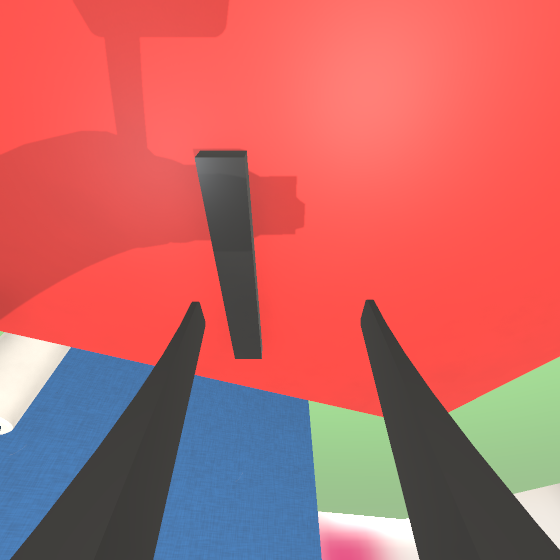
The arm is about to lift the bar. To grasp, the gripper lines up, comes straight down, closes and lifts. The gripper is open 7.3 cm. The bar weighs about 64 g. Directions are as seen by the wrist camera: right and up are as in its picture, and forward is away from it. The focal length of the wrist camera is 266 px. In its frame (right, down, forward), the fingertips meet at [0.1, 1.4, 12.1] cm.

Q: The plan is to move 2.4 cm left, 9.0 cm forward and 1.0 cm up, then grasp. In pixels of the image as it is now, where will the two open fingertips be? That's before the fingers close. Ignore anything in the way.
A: [204, 285] and [296, 284]

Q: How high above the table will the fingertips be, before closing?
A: 0.8 cm

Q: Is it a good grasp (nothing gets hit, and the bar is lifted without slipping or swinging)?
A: Yes

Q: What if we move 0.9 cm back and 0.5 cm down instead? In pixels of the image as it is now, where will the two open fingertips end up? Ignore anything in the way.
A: [196, 325] and [369, 324]

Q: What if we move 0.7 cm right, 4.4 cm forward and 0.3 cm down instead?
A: [233, 308] and [351, 307]

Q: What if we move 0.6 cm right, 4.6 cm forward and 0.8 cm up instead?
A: [232, 290] and [348, 289]

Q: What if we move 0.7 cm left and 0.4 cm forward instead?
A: [190, 310] and [346, 309]
